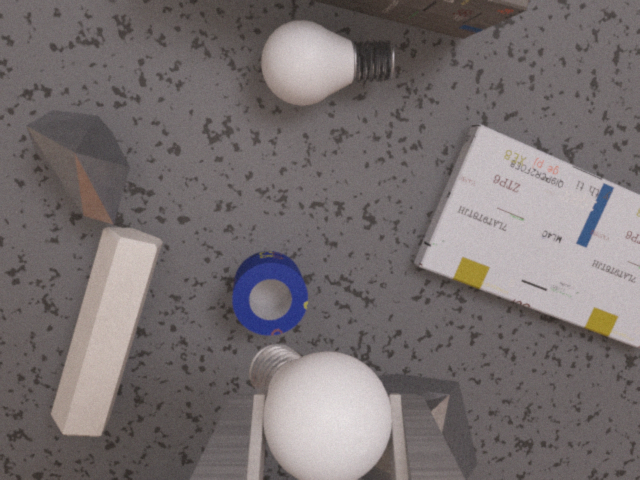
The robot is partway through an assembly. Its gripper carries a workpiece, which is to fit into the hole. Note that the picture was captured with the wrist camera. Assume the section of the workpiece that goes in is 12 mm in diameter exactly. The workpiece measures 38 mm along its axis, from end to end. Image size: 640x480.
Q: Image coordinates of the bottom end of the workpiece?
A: (272, 368)
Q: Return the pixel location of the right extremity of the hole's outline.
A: (291, 296)
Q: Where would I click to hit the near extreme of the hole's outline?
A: (268, 279)
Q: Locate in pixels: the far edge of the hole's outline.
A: (273, 319)
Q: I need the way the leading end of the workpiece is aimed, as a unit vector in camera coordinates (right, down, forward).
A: [-0.47, -0.13, 0.87]
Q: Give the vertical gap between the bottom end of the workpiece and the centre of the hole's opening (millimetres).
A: 41.8
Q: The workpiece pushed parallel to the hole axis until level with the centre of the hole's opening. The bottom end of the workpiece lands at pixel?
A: (265, 310)
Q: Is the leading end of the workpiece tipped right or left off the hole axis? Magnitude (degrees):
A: 20° left
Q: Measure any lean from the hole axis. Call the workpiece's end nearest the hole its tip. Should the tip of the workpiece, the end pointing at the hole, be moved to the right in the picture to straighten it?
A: Yes
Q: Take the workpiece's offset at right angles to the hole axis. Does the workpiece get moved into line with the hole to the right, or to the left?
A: right
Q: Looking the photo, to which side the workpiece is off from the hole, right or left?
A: Left
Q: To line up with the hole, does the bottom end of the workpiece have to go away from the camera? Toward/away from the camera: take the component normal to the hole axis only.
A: No
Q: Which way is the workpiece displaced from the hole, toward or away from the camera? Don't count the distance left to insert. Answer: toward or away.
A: away
